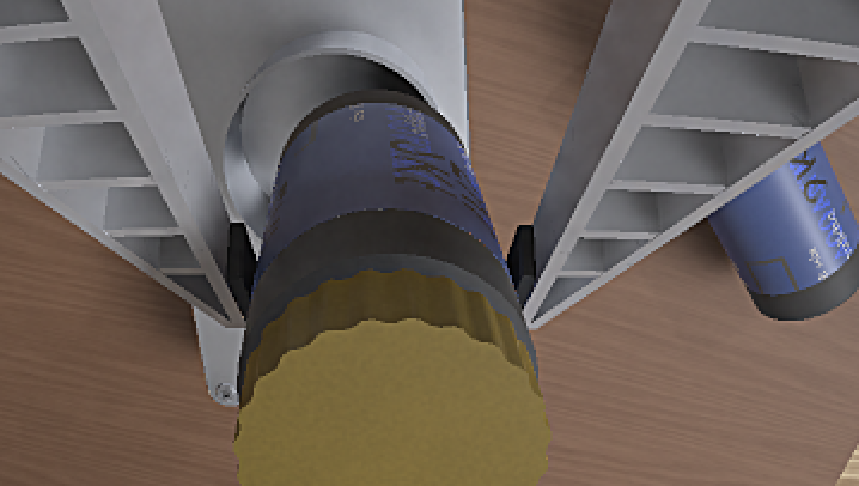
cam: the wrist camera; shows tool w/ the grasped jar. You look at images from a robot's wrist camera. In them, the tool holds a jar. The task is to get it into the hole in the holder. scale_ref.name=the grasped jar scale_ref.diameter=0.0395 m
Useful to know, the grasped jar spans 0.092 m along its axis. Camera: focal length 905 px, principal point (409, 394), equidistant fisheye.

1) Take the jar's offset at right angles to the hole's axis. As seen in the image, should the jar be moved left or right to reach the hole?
Left
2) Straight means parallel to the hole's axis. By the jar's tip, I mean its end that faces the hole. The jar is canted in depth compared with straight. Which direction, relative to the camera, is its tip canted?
Toward the camera
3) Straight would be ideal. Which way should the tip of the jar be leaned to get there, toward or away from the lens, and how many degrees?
Away from the lens, 4°
